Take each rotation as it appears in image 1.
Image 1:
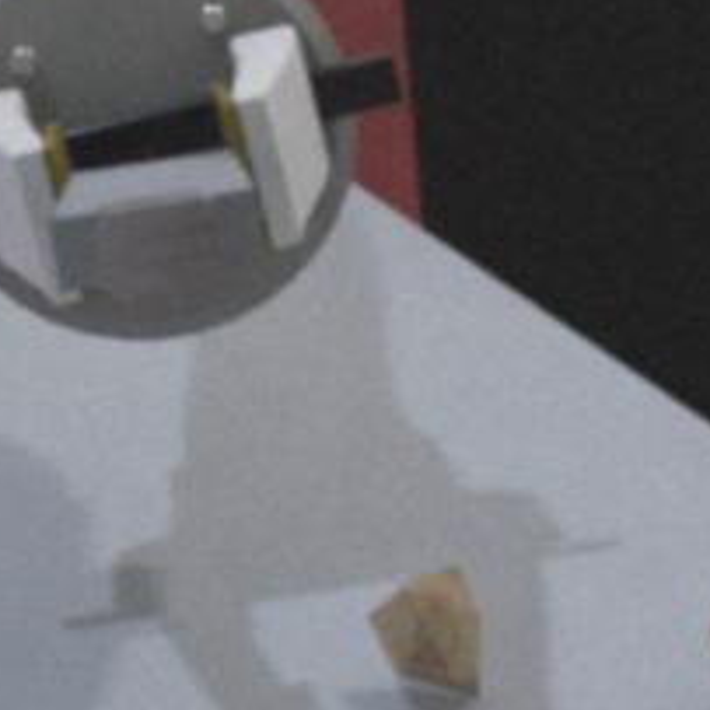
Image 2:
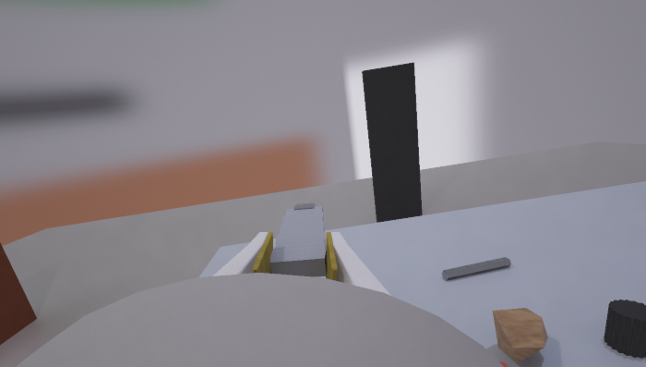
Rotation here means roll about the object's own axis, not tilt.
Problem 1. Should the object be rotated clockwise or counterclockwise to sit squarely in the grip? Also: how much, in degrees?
Counterclockwise, 5 degrees
